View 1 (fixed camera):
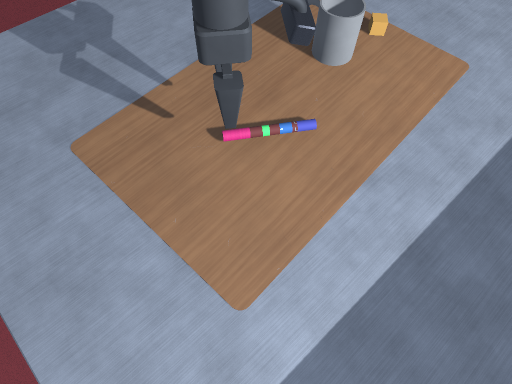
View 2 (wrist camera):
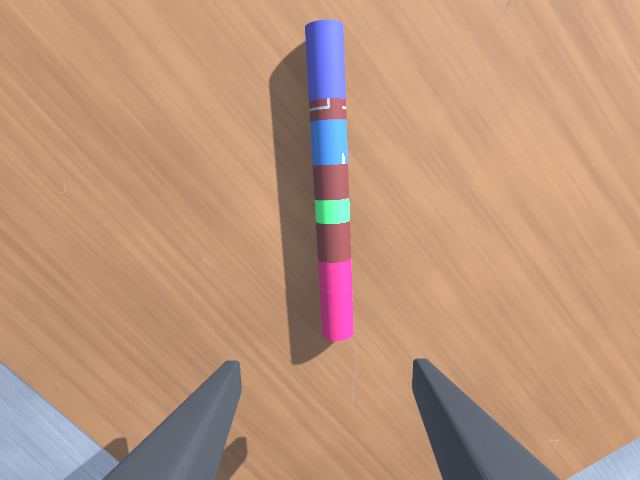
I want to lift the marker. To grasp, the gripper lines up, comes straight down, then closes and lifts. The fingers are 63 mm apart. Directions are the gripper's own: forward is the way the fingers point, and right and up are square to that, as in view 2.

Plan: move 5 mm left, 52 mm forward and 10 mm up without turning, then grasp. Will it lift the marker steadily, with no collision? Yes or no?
Yes

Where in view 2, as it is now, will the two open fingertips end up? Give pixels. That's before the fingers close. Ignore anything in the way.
[253, 294] and [378, 292]

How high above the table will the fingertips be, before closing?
5 mm

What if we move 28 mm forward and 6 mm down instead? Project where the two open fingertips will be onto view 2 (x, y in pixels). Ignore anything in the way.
[256, 348] and [396, 347]

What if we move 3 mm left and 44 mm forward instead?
[255, 320] and [384, 318]

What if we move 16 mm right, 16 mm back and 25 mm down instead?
[281, 470] and [468, 469]
